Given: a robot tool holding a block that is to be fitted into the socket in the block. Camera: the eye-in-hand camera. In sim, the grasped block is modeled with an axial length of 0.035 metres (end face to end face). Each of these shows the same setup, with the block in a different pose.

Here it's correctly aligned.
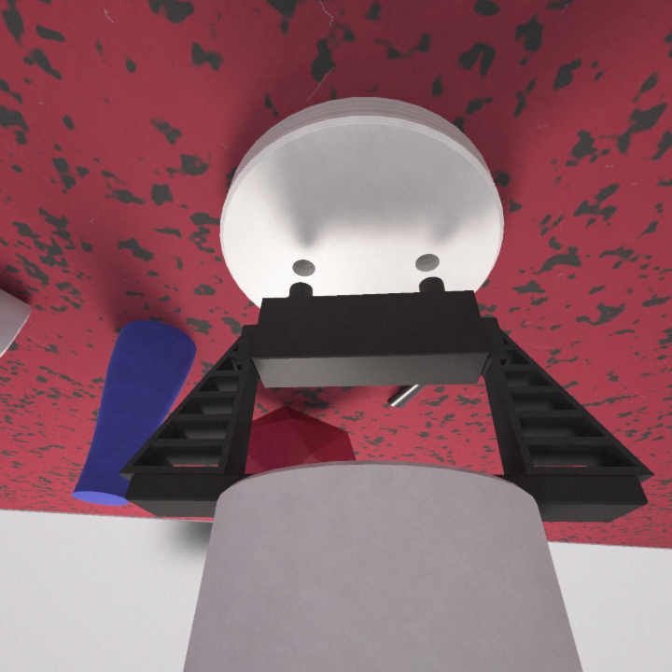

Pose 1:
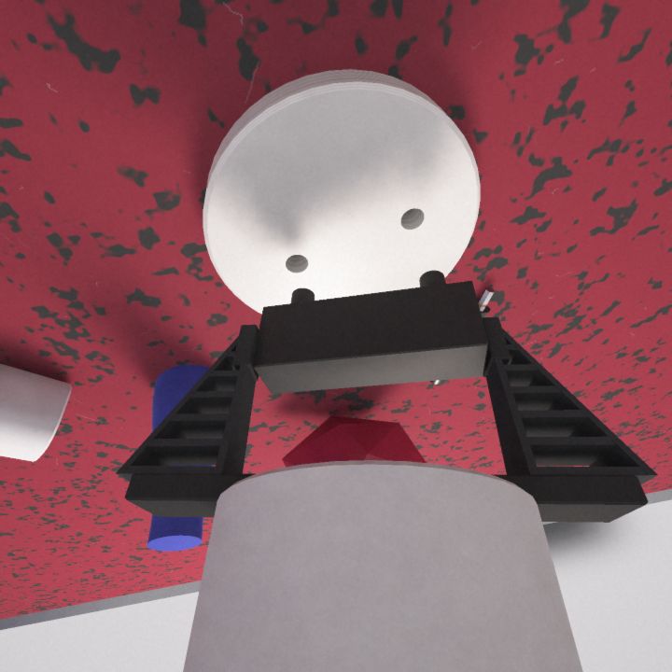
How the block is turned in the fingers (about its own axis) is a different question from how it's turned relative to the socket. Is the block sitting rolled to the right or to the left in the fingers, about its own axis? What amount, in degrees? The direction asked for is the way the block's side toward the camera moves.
left, 7 degrees
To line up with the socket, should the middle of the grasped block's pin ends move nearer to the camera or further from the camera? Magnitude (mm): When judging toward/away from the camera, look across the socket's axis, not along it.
nearer, 6.6 mm
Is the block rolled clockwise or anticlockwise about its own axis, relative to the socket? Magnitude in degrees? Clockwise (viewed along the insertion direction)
clockwise, 7 degrees
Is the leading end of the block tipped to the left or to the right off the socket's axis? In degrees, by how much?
right, 11 degrees
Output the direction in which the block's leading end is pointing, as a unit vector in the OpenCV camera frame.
[0.03, -0.79, 0.61]

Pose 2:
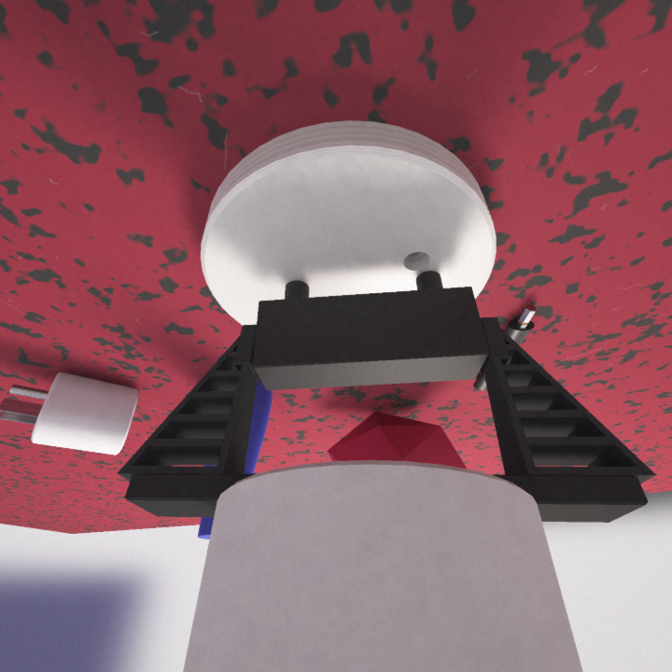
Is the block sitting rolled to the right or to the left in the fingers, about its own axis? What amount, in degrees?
0 degrees
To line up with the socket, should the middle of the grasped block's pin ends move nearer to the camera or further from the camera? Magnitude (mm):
further, 2.2 mm
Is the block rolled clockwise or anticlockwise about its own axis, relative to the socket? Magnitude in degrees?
clockwise, 26 degrees
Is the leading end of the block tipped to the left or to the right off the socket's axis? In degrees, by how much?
0 degrees
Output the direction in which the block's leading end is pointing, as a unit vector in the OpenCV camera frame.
[-0.02, -0.85, 0.53]

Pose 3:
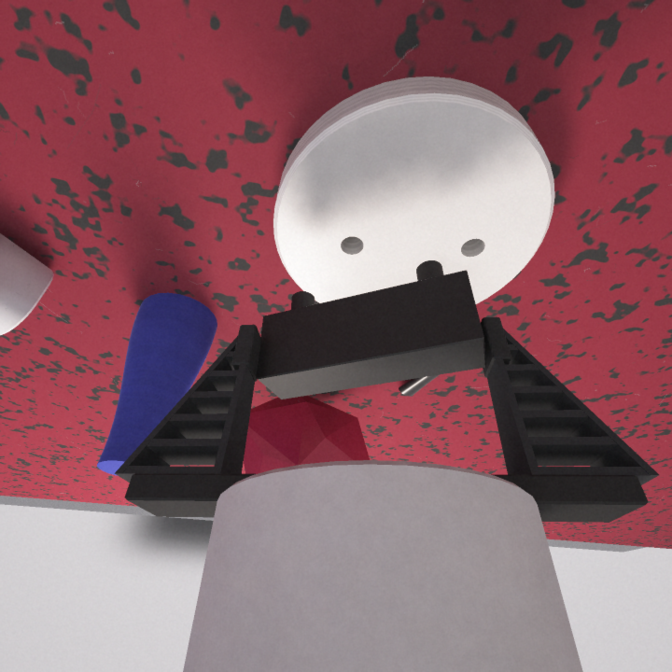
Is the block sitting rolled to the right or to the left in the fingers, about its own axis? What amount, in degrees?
left, 15 degrees
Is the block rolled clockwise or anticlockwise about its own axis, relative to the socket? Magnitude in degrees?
anticlockwise, 20 degrees
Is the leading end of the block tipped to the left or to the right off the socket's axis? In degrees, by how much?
left, 1 degree
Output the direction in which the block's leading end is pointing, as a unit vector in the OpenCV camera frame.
[0.00, -0.83, 0.55]

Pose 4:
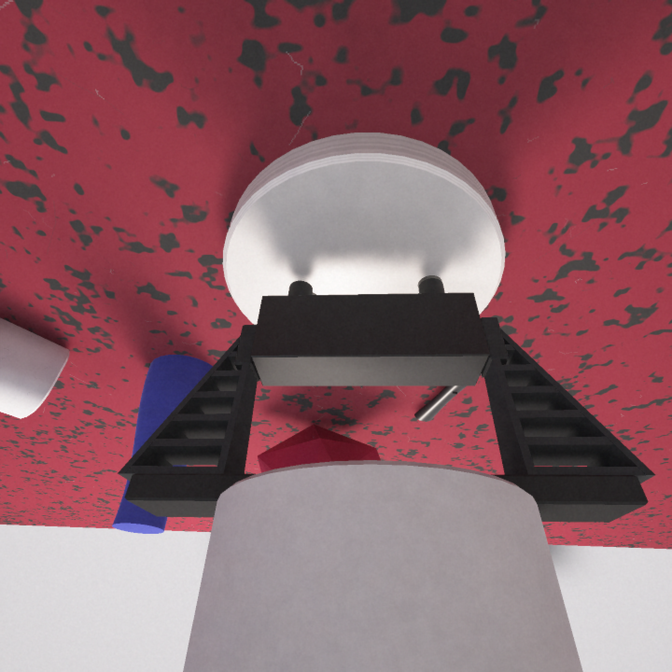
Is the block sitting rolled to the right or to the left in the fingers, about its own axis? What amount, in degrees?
right, 2 degrees
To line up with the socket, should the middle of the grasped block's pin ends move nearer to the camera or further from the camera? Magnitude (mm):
further, 6.3 mm
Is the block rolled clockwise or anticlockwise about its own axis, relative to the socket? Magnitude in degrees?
clockwise, 9 degrees
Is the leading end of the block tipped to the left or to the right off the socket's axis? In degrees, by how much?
0 degrees
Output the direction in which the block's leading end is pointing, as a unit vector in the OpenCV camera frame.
[0.03, -0.79, 0.61]

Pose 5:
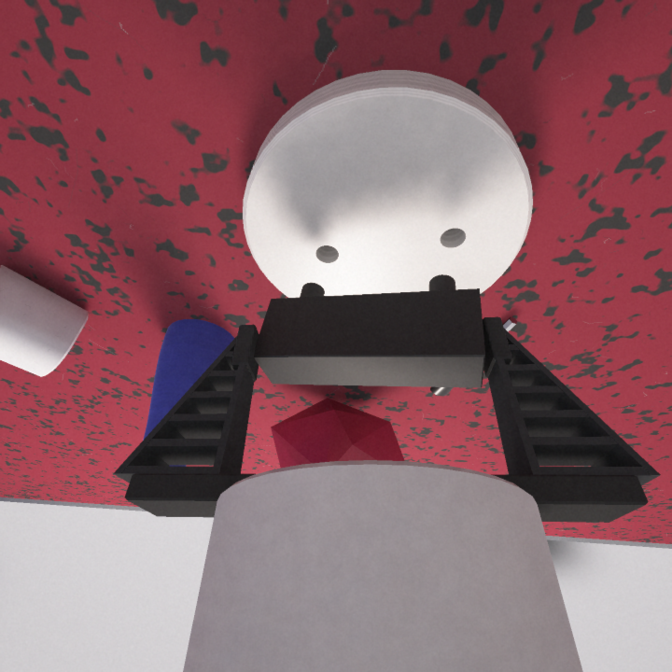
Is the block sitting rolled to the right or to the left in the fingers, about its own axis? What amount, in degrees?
left, 9 degrees
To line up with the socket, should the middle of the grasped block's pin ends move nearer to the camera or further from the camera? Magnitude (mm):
nearer, 4.6 mm
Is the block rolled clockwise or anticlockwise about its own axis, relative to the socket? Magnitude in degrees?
anticlockwise, 1 degree
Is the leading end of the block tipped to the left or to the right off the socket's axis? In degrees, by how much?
right, 5 degrees
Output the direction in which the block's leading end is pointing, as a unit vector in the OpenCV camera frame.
[0.16, -0.80, 0.59]

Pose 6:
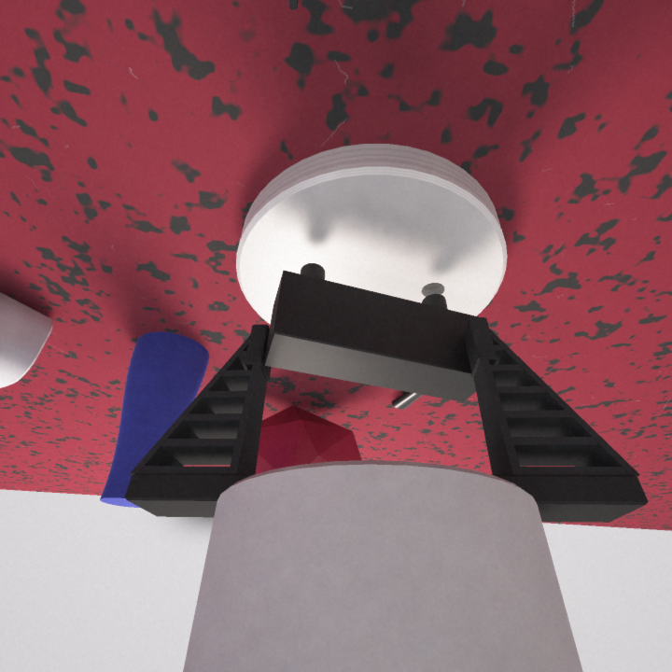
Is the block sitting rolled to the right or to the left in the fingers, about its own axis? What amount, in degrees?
right, 22 degrees
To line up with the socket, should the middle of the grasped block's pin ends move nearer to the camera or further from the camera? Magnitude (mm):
further, 11.8 mm
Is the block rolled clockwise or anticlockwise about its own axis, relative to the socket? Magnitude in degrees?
clockwise, 22 degrees
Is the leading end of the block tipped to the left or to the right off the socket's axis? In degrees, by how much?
left, 1 degree
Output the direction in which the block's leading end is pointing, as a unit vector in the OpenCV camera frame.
[0.03, -0.79, 0.61]

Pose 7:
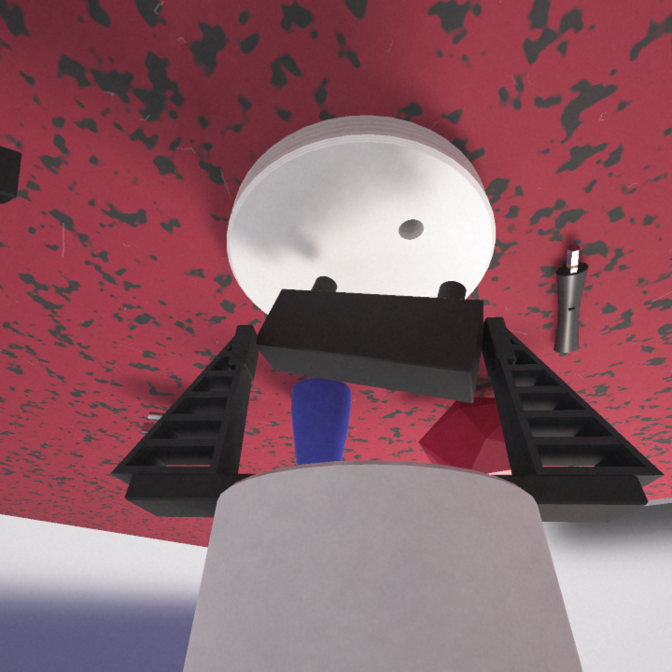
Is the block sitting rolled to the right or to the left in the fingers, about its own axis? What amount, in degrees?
left, 13 degrees
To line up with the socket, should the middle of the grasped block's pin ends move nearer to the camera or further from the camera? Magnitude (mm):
further, 5.2 mm
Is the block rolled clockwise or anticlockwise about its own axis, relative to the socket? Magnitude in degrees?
clockwise, 34 degrees
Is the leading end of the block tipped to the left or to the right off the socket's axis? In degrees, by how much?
right, 19 degrees
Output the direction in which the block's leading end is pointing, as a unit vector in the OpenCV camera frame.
[0.33, -0.79, 0.51]
